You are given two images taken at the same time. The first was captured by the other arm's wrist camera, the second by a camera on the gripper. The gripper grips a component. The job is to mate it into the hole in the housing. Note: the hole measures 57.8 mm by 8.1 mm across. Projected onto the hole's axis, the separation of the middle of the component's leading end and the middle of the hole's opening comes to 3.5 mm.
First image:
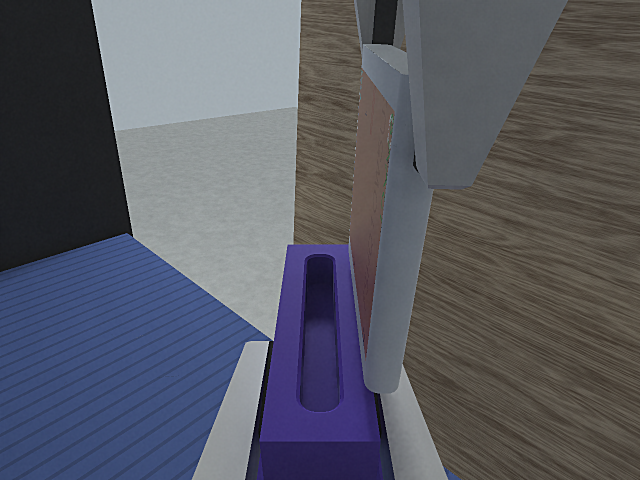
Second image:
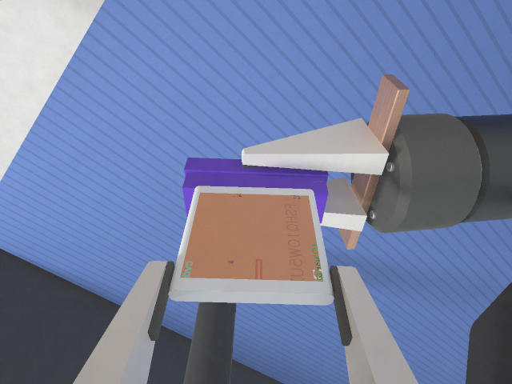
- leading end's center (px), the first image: (367, 301)
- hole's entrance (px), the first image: (319, 313)
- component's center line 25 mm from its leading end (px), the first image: (377, 210)
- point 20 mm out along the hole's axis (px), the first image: (319, 244)
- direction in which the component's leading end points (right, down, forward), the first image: [-0.03, 0.87, 0.49]
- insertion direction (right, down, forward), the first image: [0.00, 0.88, 0.48]
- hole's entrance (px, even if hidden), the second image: (254, 206)
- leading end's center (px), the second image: (254, 192)
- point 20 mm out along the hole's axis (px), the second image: (253, 236)
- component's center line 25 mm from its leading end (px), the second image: (253, 231)
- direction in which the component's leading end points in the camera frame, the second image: [0.01, -0.63, 0.78]
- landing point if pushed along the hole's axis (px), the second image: (254, 188)
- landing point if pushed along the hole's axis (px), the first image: (367, 312)

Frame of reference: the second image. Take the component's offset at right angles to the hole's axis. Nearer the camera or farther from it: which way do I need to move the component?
Farther from it.

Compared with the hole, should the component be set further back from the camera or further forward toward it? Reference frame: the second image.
Further back

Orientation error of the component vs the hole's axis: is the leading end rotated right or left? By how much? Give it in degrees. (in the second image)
1° left

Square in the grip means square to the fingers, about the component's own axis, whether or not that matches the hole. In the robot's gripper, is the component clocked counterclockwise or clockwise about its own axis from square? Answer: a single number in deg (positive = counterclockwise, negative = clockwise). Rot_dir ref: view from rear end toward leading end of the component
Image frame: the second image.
0

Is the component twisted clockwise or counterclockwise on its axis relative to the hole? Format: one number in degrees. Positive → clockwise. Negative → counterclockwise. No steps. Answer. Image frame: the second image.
0

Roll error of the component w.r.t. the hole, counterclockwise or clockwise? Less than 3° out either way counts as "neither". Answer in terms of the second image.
neither

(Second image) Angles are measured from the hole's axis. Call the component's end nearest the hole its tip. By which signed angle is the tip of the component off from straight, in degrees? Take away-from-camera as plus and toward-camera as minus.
+2°

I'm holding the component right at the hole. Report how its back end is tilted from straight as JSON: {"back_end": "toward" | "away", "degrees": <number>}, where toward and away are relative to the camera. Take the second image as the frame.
{"back_end": "toward", "degrees": 2}

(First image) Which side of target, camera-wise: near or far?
Far.

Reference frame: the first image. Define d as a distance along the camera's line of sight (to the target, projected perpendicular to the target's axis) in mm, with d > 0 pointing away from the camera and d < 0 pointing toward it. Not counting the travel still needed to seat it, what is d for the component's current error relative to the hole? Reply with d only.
1.2
